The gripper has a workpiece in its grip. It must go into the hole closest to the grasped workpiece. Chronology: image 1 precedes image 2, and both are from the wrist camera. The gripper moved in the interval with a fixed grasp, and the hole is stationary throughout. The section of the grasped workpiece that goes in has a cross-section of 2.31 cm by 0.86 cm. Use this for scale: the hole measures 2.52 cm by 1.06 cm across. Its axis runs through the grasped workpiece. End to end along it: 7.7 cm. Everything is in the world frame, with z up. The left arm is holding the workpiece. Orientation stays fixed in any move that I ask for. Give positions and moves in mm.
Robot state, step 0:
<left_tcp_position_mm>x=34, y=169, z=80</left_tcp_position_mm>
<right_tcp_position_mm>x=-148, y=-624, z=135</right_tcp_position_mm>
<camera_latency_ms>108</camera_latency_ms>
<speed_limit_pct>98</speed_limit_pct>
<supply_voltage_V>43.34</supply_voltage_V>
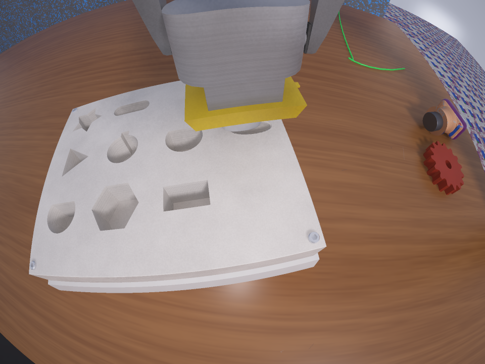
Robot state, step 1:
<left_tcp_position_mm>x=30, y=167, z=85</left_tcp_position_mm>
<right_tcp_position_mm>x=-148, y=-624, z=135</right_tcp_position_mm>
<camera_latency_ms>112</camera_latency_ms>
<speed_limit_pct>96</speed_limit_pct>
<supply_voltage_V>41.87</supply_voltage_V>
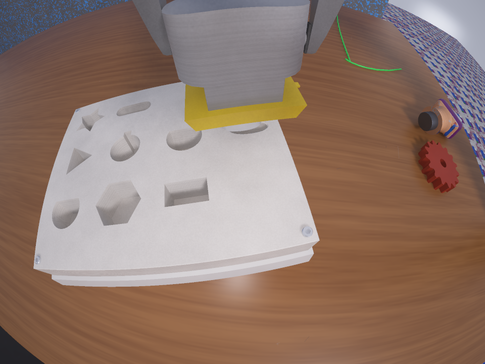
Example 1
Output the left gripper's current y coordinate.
167
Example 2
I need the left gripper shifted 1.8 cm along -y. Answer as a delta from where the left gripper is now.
x=0, y=-18, z=0
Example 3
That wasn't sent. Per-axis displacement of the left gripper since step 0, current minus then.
x=-4, y=-2, z=5
